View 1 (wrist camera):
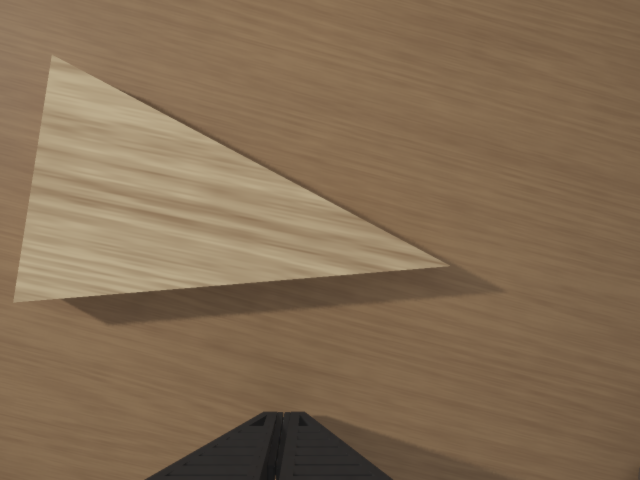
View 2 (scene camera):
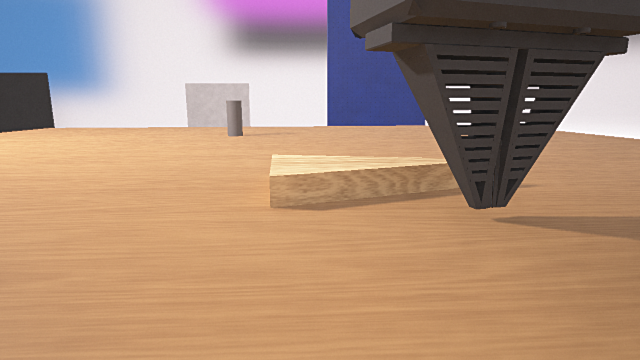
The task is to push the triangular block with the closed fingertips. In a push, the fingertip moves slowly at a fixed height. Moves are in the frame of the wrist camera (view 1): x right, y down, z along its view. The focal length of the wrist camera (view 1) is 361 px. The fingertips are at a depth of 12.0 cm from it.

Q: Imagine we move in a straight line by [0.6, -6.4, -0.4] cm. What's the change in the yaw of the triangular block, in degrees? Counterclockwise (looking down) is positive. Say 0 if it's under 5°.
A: 19

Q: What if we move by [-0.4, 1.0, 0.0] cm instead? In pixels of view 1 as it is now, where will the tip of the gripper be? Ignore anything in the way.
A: [271, 449]

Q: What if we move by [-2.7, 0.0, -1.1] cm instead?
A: [190, 436]

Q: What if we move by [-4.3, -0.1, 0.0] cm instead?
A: [155, 414]
